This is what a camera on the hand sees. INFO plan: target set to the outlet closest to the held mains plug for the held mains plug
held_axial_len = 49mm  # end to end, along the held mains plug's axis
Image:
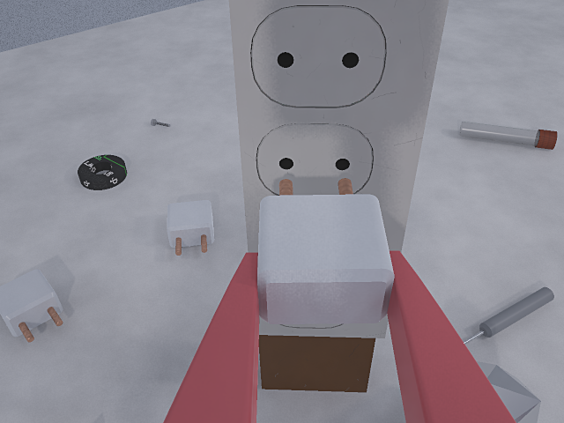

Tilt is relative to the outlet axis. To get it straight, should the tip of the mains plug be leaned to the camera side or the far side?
Lean it 2° to the far side.
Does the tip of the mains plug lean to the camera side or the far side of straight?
It leans to the camera side, by 2°.
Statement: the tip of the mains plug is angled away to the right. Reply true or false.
false
